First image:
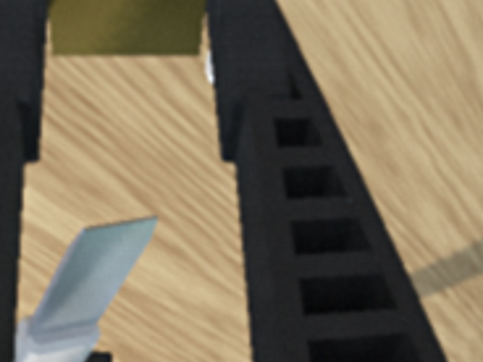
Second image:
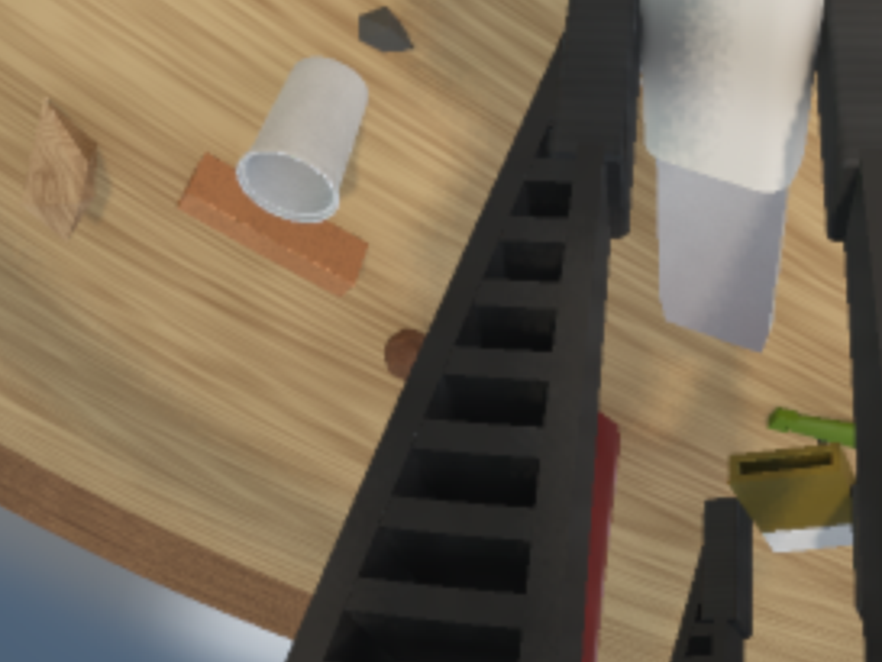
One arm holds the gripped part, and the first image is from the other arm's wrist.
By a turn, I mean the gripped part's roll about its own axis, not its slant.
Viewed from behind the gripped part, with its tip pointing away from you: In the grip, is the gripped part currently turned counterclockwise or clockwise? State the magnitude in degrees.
Clockwise, 21°

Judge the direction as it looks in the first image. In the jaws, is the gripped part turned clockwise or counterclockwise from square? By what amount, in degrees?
Counterclockwise, 21°

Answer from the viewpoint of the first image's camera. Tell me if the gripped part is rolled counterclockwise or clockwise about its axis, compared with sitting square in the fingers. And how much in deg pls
Counterclockwise, 21°
